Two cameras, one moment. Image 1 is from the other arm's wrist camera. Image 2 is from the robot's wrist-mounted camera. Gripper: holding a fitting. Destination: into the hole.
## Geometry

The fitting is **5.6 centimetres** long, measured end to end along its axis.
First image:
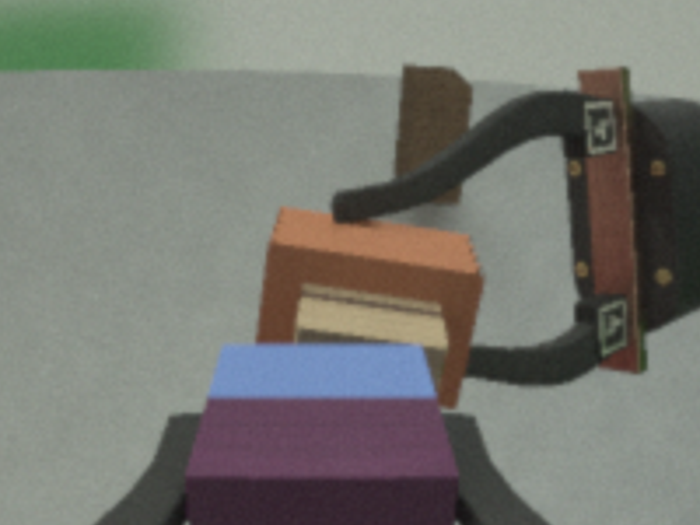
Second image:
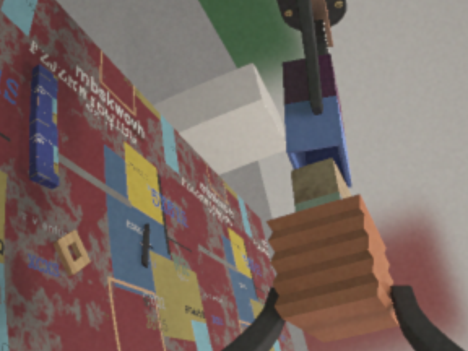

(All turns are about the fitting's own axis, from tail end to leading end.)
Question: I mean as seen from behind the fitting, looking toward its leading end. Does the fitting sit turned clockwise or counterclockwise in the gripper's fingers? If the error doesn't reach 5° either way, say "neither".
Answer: counterclockwise
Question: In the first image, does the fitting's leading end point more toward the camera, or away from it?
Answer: toward
